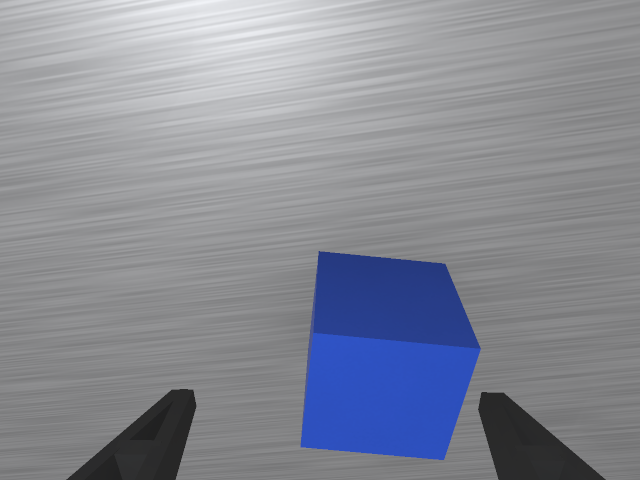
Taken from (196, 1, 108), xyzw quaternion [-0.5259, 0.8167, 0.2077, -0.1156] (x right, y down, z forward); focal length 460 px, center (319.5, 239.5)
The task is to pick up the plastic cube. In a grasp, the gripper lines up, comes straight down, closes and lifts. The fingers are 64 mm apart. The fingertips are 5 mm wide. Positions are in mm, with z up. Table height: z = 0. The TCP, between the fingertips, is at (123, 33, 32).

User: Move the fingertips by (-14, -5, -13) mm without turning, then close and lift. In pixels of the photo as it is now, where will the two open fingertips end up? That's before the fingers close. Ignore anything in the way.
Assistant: (252, 390) and (501, 393)

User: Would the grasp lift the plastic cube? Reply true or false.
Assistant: true
